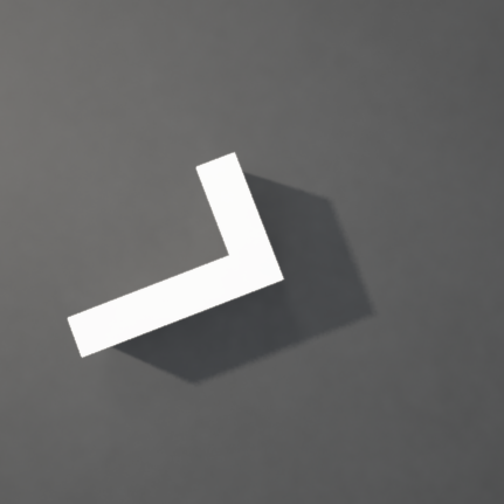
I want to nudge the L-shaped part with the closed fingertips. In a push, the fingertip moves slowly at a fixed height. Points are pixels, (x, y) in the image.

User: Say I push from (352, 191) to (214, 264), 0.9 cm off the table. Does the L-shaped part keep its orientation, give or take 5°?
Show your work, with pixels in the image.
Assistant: In the image, it goes mostly left.
The center of mass is at (199, 270).
The push's line passes through the center of mass.
Pushing left, through the center of mass, slides it with almost no turn.
Answer: Yes.
